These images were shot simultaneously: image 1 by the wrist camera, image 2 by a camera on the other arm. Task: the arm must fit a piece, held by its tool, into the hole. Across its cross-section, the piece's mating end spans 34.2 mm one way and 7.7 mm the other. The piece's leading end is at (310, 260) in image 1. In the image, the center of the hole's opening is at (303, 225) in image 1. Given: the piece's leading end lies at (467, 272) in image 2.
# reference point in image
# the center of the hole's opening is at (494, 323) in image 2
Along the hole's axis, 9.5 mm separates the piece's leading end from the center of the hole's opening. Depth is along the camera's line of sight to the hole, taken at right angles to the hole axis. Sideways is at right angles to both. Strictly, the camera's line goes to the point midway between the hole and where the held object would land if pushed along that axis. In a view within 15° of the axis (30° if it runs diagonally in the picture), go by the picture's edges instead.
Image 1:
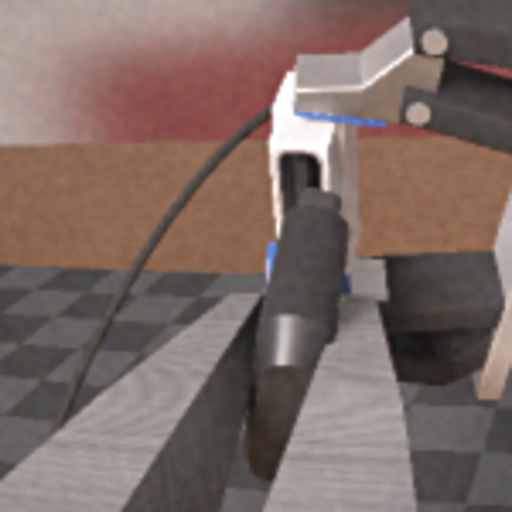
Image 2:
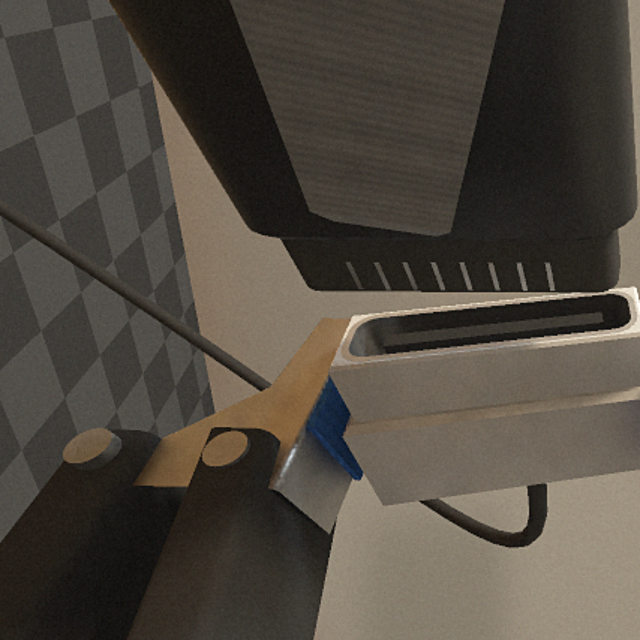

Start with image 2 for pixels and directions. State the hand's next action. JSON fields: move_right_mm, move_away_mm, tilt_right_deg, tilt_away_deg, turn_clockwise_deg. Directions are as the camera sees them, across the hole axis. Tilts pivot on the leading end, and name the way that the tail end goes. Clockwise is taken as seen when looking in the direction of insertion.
{"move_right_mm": 1.4, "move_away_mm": 3.0, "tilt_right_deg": 1, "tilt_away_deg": 4, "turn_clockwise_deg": -11}

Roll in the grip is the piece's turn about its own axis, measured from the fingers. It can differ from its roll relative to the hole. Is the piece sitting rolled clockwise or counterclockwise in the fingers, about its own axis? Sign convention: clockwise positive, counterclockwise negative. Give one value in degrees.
12
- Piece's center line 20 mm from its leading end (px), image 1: (297, 332)
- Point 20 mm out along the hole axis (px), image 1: (282, 291)
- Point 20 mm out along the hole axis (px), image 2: (452, 167)
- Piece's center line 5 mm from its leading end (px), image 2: (455, 233)
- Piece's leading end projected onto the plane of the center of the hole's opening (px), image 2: (486, 339)
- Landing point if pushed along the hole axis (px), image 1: (319, 229)

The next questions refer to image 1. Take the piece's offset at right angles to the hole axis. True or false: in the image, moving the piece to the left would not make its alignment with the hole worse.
True
